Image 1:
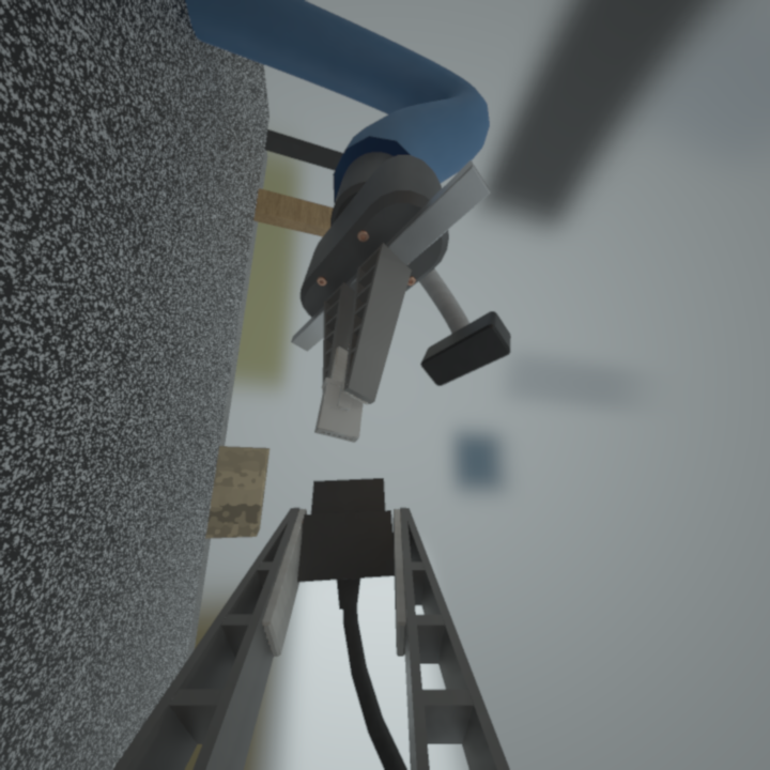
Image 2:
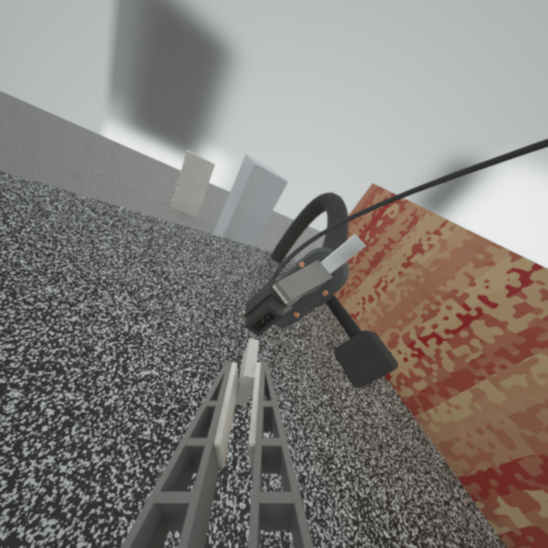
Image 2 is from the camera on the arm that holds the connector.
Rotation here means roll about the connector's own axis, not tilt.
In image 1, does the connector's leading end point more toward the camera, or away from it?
Toward
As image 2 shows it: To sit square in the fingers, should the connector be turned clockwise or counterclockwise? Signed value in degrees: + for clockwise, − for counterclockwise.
-17
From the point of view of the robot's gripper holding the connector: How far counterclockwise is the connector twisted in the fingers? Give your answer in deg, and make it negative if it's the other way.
-17
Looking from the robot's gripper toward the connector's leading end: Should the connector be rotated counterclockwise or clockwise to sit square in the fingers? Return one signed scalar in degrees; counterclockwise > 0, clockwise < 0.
17
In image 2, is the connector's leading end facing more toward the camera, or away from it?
Away
